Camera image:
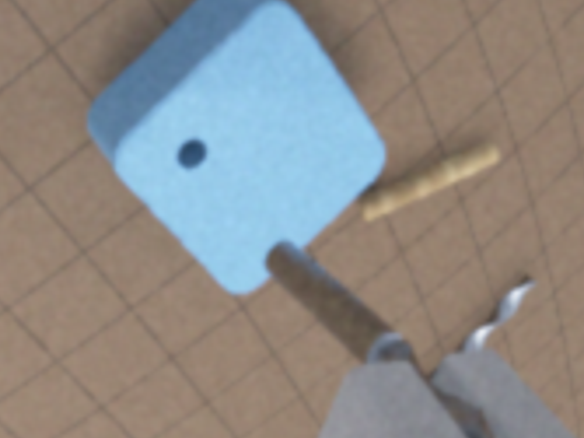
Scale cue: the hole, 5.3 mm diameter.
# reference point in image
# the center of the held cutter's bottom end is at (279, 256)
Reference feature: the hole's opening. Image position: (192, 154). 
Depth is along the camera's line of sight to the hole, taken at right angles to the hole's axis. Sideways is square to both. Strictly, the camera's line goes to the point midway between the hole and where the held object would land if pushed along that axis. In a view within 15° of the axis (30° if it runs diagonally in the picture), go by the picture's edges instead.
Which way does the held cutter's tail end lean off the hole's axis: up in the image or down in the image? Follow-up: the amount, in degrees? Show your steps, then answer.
Leading end at (279, 256)
30 mm back along its center line: (412, 379)
If it were straight, that would be at (398, 411)
The difference has a component of 30.3 px up in the image
At about 9.8 px/mm, that's 30.3 / 9.8 = 3.1 mm
Its tail end leans asin(3.1 / 30) = 6° that way, so its leading end points down in the image
Final answer: 6 degrees up
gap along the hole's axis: 29.9 mm
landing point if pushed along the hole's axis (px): (192, 153)
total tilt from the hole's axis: 8 degrees
